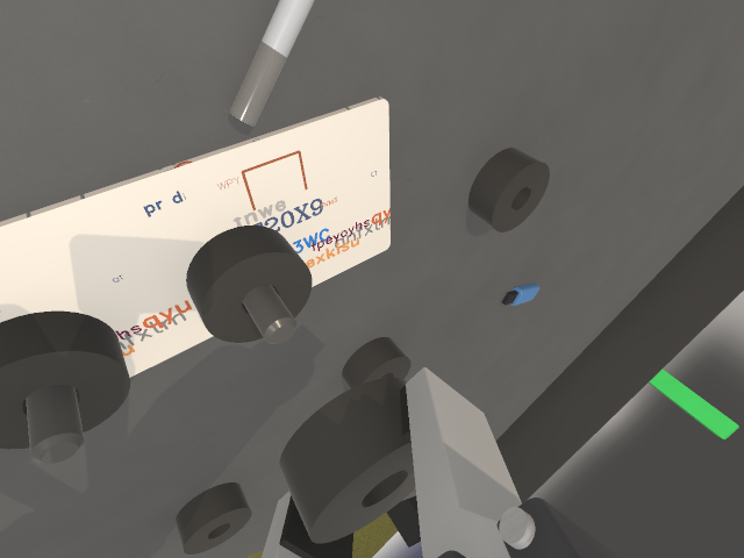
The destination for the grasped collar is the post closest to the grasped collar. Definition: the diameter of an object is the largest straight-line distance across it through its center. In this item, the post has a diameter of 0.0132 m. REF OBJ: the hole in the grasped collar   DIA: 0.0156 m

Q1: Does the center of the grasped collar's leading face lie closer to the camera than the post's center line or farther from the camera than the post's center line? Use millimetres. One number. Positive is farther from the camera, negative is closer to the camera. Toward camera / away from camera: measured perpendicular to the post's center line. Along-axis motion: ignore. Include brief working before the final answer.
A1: Leading end at [349, 429], post at [283, 334]
Gap along the axis ≈ 44.6 mm
Pushed straight on, it lands at [286, 331]
Its miss has a component of 0.6 px closer to the camera
Scale that way ≈ 1.64 px/mm
Offset = 0.6 / 1.64 = 0.4 mm
Final answer: -0.4

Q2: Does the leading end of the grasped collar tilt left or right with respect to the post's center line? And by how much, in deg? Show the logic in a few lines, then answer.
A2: Leading end at [349, 429]
10 mm back along its center line: [366, 457]
If it were straight, that would be at [367, 456]
The difference has a component of 1.2 px left
At about 3.56 px/mm, that's 1.2 / 3.56 = 0.3 mm
Its tail end leans asin(0.3 / 10) = 2° that way, so its leading end points right
Final answer: Right, 2°

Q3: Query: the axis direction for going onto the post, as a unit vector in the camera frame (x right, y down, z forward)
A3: [-0.56, -0.59, 0.58]

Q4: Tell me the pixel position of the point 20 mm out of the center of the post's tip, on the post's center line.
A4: [308, 373]

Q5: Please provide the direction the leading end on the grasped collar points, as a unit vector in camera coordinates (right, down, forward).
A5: [-0.53, -0.60, 0.61]

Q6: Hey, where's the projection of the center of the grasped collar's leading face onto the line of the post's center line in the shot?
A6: [346, 432]
